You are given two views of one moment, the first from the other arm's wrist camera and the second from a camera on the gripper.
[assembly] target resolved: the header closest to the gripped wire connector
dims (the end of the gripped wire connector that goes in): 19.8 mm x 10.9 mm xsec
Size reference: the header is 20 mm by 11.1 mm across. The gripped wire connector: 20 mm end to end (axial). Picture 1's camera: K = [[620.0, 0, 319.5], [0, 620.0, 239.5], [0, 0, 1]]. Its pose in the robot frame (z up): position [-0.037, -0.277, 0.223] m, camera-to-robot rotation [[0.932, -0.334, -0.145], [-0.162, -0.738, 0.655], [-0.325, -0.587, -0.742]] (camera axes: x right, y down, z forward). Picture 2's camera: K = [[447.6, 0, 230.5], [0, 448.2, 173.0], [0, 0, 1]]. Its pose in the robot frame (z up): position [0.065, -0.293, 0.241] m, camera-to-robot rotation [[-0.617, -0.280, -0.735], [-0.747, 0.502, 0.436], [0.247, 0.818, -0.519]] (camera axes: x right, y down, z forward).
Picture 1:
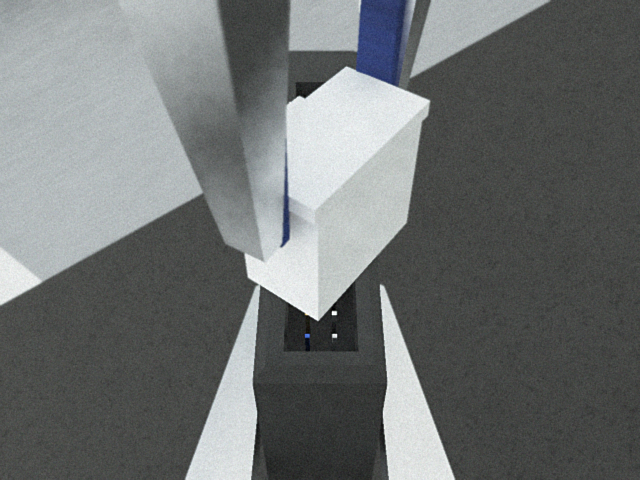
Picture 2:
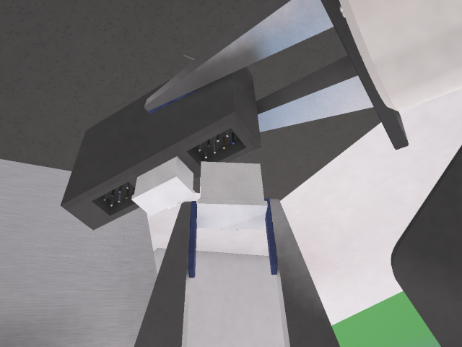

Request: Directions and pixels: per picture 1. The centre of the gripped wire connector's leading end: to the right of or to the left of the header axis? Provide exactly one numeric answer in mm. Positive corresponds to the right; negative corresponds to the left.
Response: 1.3
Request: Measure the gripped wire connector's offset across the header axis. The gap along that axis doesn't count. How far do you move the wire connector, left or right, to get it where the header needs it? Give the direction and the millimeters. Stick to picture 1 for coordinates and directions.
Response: 1.3 mm left
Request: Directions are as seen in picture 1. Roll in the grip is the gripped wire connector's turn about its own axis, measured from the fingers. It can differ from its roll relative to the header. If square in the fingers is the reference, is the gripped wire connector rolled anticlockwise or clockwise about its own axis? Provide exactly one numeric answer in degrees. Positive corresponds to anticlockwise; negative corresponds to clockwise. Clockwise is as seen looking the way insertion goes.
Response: -5.8
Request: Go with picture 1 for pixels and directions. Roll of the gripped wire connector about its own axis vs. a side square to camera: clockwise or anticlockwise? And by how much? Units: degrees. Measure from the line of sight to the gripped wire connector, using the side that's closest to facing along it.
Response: 35.3° clockwise
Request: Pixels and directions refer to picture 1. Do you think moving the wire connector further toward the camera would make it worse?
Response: Yes
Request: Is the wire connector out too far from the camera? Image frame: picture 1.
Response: No
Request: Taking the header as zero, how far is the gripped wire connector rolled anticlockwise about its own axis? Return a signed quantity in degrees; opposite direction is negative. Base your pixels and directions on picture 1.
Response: -36.8
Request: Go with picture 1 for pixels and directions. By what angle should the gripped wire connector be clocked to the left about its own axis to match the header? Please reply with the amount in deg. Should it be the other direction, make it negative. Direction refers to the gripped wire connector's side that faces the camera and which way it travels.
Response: -36.8
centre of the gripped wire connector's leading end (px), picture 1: [330, 250]
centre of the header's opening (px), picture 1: [320, 296]
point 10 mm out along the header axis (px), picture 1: [321, 256]
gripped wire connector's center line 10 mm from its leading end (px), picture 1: [331, 195]
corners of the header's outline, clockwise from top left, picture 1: [288, 248], [353, 248], [358, 351], [283, 351]
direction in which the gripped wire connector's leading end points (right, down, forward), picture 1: [0.00, 0.66, 0.75]
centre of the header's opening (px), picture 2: [216, 149]
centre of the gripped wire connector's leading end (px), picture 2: [229, 174]
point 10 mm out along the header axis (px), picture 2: [216, 167]
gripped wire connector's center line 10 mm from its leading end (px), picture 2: [230, 194]
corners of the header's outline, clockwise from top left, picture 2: [186, 151], [230, 127], [246, 147], [203, 169]
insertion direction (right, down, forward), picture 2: [-0.03, -0.68, 0.73]
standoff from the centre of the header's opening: 18.4 mm
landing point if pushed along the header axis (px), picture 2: [228, 140]
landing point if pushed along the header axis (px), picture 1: [328, 329]
